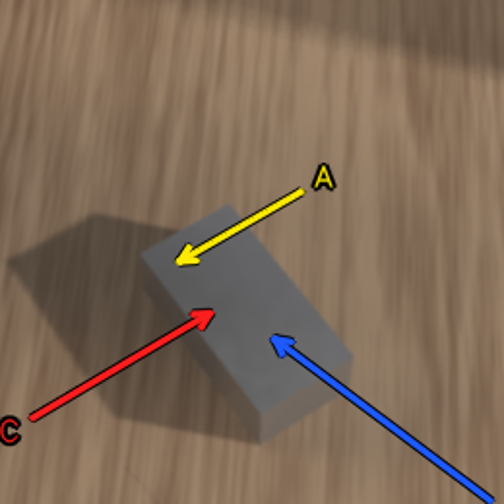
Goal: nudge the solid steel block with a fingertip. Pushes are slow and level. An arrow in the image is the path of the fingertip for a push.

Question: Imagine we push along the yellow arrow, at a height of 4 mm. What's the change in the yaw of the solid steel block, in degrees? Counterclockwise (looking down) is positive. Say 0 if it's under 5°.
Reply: 40
